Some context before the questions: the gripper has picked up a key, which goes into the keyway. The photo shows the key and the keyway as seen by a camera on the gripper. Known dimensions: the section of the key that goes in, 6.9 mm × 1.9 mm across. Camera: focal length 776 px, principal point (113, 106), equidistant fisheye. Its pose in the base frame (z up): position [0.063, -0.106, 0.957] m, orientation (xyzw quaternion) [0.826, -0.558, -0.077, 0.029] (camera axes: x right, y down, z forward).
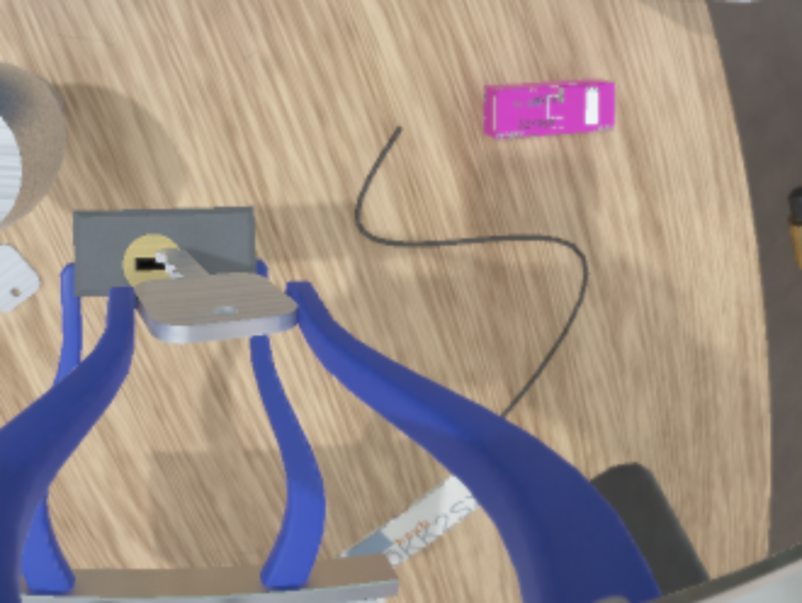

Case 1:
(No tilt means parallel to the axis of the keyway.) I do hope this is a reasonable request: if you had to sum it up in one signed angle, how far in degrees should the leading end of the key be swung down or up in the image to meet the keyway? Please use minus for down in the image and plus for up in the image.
-17°
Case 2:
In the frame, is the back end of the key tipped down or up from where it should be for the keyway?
down
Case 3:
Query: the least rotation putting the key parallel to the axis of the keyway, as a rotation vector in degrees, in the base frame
[-17, 11, 5]
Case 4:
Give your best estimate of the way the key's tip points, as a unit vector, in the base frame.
[-0.15, 0.22, -0.97]
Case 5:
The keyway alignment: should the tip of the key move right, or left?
left
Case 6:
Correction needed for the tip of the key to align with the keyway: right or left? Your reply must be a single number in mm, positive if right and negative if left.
-3
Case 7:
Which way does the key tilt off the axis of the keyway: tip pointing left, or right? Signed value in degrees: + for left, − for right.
12
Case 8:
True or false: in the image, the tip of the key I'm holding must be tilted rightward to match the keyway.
True
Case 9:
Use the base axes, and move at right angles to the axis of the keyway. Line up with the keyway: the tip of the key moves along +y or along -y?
+y
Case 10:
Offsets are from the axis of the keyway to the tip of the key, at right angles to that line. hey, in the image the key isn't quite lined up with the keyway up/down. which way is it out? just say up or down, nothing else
up
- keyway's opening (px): (153, 264)
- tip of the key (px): (166, 252)
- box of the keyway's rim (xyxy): [135, 257, 171, 270]
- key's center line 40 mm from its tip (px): (221, 314)
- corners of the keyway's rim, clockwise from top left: (135, 258), (171, 257), (171, 270), (135, 270)
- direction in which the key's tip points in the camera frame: [-0.16, -0.08, 0.98]
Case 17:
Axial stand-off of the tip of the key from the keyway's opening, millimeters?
Hard to tell from nearly end-on: about 0 to 8 mm. A side view would help.
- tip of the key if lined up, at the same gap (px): (153, 263)
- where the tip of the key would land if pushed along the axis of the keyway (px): (166, 252)
